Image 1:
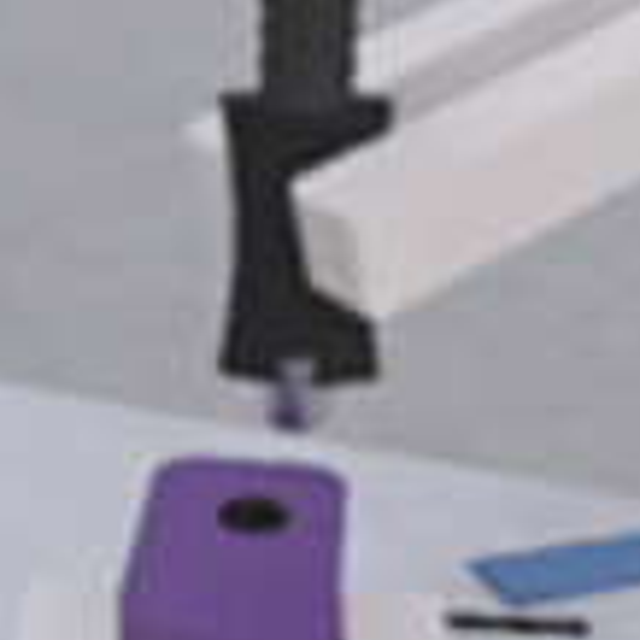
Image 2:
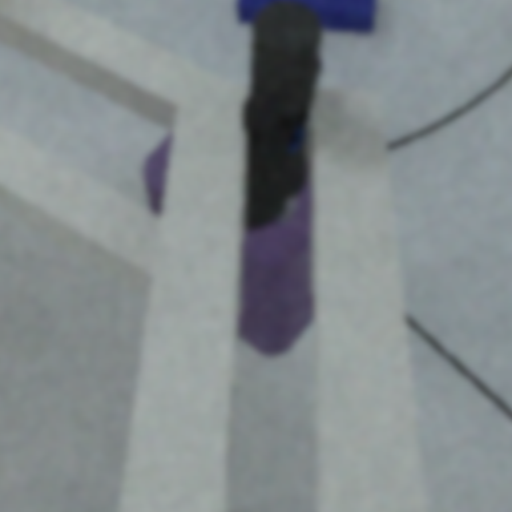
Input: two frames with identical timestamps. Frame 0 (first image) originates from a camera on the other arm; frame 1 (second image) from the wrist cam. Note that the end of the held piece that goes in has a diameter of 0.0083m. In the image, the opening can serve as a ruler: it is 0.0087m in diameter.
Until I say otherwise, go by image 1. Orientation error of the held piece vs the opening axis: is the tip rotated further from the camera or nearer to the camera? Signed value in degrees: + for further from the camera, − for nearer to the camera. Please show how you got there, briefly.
Tip at [296, 420]
30 mm back along its center line: [304, 168]
If it were straight, that would be at [310, 171]
The difference has a component of 2.5 px further from the camera
At about 2.95 px/mm, that's 2.5 / 2.95 = 0.8 mm
Its rear end leans asin(0.8 / 30) = 2° that way, so its tip points nearer to the camera
=> -2
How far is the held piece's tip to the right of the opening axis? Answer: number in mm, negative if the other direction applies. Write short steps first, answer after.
Tip at [296, 420], opening at [253, 515]
Gap along the axis ≈ 9.0 mm
Pushed straight in, it lands at [292, 488]
Its miss has a component of 37.9 px to the right
Scale that way ≈ 8.58 px/mm
Offset = 37.9 / 8.58 = 4.4 mm
=> +4.4
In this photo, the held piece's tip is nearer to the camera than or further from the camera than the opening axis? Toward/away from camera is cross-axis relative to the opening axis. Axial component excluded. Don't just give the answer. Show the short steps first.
Image 1: tip at [296, 420], opening at [253, 515]
Image 2: tip at [272, 210], opening at [256, 199]
Let g be the gap along the axis, d the offset away from image 1's camera, and s the offset to the right in image 1
s ≈ 4.4 mm
In image 1 it looks 11.2 mm out along the axis: 0.86 g + 0.51 d - 0.01 s = 11.2
In image 2 it looks -2.0 mm out along the axis: 0.51 g - 0.51 d - 0.69 s = -2.0
Solving: g = 9.0 mm, d = 6.9 mm
=> Further
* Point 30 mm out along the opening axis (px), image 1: [264, 271]
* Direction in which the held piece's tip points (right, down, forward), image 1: [-0.01, 0.89, 0.45]
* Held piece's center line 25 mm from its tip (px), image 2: [278, 133]
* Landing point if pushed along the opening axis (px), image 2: [272, 234]
